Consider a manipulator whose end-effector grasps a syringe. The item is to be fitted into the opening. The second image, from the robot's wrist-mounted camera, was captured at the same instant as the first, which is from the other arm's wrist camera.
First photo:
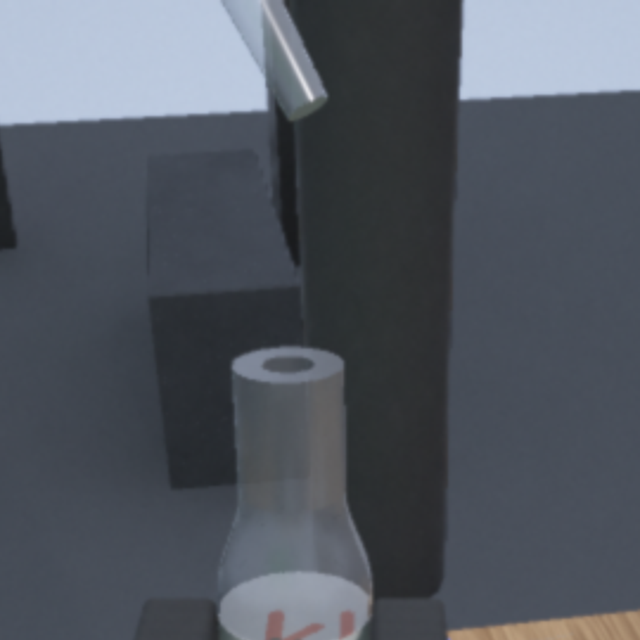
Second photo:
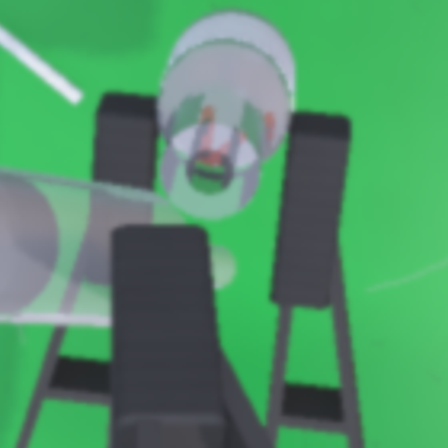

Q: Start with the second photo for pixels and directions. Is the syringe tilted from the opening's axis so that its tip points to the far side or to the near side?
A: Far side
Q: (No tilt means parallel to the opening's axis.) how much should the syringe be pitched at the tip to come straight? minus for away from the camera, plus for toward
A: +19°
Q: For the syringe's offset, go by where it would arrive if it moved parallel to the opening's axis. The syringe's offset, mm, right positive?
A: 3.2 mm
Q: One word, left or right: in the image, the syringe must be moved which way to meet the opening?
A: left
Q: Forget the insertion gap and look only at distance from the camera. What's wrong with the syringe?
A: Too far from the camera.
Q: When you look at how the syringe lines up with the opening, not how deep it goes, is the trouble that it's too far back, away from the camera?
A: Yes
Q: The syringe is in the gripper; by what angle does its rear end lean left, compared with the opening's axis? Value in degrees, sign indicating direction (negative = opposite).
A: 30
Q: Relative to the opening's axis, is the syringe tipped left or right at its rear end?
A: Left
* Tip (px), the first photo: (308, 108)
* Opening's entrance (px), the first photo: (288, 364)
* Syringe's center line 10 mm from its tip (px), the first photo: (262, 21)
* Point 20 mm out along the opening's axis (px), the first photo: (282, 189)
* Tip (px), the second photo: (217, 266)
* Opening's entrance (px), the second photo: (209, 171)
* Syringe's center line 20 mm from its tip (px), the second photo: (123, 257)
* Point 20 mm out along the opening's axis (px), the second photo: (198, 224)
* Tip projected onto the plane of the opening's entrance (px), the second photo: (231, 187)
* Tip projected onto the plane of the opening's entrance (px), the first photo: (313, 369)
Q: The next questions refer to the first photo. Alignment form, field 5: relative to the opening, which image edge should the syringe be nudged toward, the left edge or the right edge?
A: Left edge
